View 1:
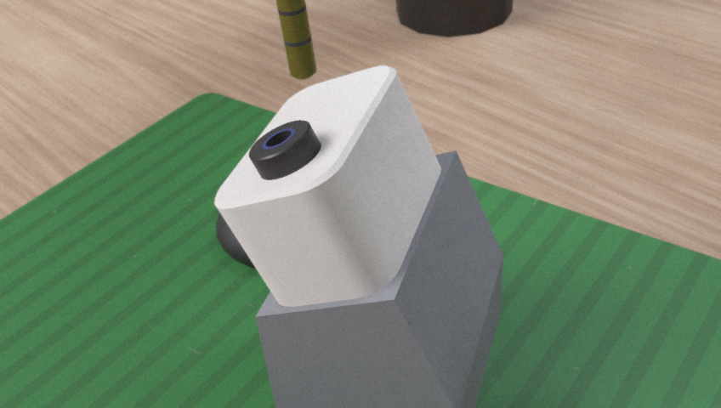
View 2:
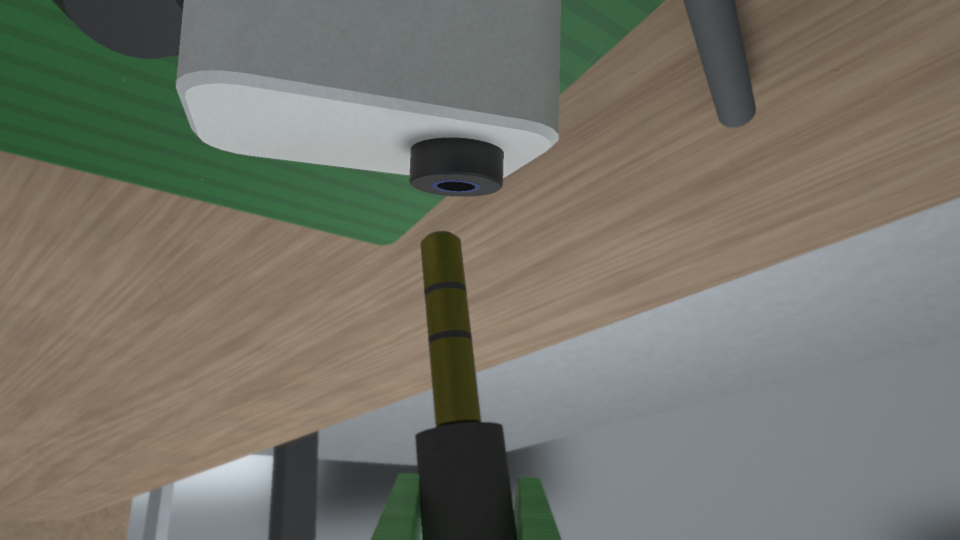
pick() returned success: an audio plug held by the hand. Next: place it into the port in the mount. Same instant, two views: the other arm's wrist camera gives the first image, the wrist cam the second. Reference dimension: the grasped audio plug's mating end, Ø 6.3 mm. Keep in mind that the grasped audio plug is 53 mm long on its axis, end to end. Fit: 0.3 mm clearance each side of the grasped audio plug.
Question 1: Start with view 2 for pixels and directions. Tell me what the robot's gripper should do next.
Tilt the audio plug's back end 7 degrees left and 19 degrees to the far side, pivoting on its leading end. Move the audio plug 2.3 mm right and 12.6 mm to the far side. Then push it straight in.
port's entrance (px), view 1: (278, 138)
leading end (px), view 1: (304, 74)
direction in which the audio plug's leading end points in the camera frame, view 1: [0.12, 0.77, 0.62]
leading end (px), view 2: (440, 237)
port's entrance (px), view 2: (456, 186)
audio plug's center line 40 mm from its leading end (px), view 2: (466, 509)
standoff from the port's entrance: 11.5 mm
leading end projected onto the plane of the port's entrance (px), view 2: (443, 166)
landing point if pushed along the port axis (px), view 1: (325, 115)

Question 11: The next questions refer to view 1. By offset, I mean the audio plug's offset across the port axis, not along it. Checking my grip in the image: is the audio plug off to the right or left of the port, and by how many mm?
Right, 12.7 mm
